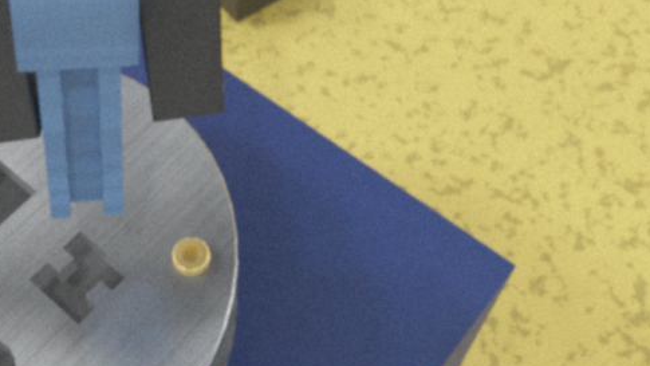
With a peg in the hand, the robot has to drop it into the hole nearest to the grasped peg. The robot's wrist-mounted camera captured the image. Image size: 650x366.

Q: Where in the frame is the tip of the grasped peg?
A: (86, 189)

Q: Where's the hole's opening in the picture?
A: (79, 276)

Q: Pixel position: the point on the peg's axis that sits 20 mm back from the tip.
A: (80, 91)

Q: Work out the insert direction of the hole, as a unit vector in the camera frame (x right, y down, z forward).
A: [0.04, 0.61, 0.79]

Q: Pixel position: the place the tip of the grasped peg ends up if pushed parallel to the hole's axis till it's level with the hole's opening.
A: (101, 254)

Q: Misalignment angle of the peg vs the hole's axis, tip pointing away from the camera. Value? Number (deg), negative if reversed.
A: -9

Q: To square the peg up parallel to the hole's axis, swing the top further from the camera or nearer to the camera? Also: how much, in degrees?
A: 9° nearer

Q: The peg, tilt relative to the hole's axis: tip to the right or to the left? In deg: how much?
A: 7° left

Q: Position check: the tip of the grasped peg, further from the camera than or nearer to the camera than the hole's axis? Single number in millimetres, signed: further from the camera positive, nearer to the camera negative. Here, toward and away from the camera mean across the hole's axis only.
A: +2.8

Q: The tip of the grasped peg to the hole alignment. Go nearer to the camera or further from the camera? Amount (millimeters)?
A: 2.8 mm nearer

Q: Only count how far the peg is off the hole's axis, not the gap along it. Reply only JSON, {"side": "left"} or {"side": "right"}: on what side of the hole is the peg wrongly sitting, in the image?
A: {"side": "right"}

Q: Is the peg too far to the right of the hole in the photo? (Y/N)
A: Y

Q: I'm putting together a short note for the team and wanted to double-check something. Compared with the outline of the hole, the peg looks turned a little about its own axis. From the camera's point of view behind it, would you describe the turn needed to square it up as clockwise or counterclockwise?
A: Counterclockwise

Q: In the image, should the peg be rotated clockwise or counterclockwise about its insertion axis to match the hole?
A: counterclockwise
